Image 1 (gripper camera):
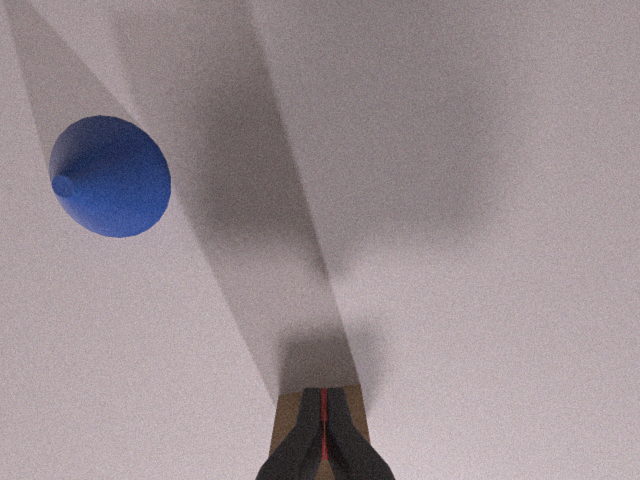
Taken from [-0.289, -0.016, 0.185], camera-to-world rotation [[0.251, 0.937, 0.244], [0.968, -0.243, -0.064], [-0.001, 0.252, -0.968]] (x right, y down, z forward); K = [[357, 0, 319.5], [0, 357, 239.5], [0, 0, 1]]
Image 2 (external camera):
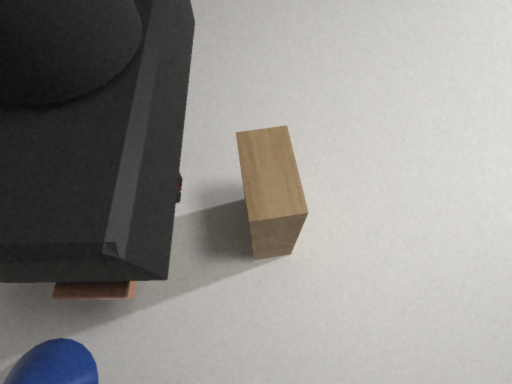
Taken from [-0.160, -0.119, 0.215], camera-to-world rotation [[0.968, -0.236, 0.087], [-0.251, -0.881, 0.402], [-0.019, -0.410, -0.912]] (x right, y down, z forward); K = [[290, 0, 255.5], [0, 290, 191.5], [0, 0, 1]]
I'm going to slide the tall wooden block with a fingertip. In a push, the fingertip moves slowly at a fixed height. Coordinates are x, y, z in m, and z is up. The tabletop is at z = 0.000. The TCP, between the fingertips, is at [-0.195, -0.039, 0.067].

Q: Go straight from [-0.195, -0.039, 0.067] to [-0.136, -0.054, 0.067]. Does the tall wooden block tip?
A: Yes.
